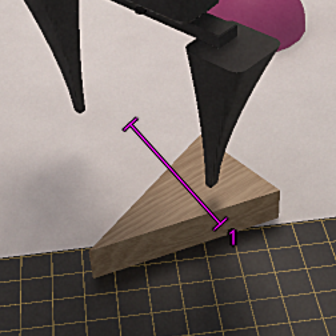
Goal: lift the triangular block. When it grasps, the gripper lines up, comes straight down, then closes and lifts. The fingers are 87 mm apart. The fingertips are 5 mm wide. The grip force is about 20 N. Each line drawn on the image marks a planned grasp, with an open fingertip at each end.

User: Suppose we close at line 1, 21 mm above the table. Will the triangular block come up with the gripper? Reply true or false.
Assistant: false
